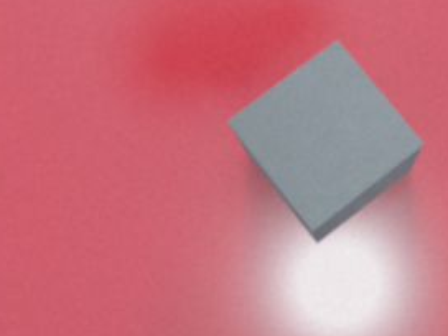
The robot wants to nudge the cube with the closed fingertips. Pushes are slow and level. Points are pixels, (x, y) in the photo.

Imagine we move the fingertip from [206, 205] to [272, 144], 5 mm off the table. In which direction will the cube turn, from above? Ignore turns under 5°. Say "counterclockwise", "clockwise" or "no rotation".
clockwise
